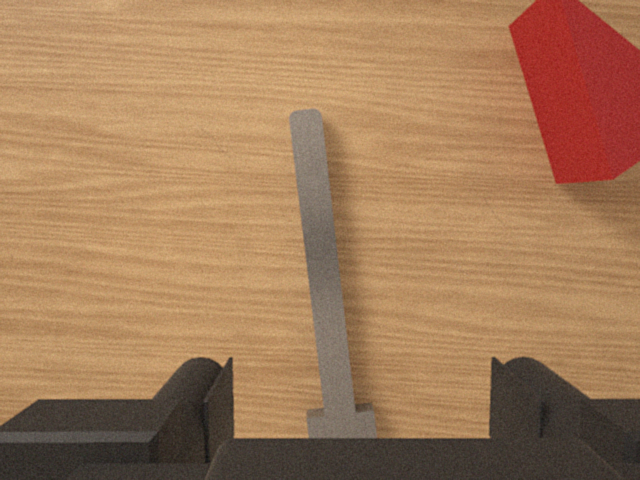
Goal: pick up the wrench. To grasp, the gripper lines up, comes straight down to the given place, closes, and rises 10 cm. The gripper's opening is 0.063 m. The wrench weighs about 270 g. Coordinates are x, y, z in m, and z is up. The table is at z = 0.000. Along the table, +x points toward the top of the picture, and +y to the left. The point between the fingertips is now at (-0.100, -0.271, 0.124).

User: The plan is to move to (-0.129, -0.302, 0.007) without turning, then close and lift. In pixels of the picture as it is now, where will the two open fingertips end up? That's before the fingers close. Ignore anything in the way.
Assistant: (339, 348) and (459, 348)

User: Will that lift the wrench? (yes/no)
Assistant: no
